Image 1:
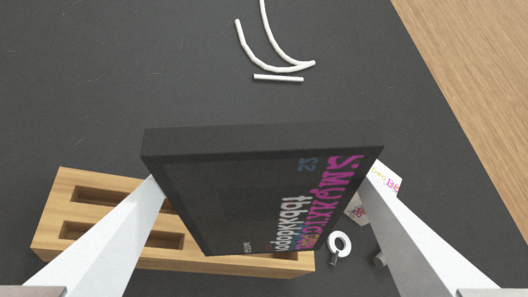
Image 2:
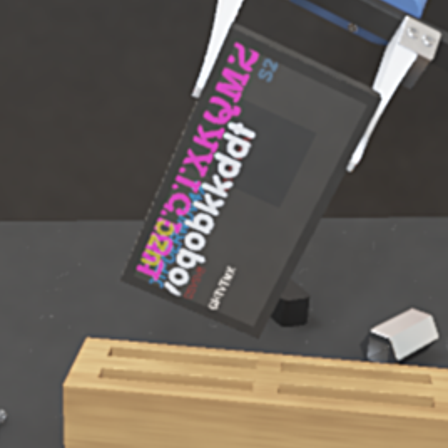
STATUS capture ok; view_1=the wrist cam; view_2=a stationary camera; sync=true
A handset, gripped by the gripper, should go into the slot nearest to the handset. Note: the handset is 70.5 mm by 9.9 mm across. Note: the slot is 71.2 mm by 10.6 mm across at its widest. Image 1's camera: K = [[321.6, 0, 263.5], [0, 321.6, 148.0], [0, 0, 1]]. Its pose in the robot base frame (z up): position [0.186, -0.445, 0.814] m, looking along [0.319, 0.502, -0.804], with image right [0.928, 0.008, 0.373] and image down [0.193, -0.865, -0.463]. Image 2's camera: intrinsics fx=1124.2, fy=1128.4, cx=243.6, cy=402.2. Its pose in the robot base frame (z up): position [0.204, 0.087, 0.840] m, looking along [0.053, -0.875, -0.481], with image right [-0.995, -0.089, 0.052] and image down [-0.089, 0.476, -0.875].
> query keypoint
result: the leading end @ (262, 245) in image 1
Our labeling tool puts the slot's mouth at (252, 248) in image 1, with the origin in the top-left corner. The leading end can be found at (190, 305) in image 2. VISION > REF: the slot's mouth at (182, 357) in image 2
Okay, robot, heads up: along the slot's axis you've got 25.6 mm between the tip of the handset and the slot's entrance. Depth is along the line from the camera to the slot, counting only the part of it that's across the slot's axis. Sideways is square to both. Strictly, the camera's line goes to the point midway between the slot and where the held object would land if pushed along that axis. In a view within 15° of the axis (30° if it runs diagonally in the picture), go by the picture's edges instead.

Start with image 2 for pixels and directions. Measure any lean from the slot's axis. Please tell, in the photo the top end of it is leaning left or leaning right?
right

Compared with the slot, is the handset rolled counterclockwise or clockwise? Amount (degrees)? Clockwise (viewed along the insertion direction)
Counterclockwise, 3°

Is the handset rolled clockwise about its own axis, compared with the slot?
No

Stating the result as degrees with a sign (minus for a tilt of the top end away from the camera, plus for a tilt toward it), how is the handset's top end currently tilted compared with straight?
+4°

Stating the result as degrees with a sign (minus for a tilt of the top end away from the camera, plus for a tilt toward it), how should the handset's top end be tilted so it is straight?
-4°

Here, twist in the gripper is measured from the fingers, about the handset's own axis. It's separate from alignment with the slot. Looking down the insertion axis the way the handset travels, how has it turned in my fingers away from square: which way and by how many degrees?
Counterclockwise, 3 degrees

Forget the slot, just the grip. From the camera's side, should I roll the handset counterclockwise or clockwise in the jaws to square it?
clockwise

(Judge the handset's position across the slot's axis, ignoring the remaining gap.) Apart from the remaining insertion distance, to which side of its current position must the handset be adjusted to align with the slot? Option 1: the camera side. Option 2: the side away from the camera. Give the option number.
1

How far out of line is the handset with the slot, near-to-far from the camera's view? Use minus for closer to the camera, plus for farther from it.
+3.3 mm
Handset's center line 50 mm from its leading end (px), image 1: (262, 219)
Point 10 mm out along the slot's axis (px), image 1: (257, 245)
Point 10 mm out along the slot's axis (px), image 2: (183, 338)
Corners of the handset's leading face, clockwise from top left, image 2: (122, 271), (259, 329), (258, 339), (120, 280)
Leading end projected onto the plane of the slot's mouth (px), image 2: (189, 354)
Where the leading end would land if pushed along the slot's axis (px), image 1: (248, 253)
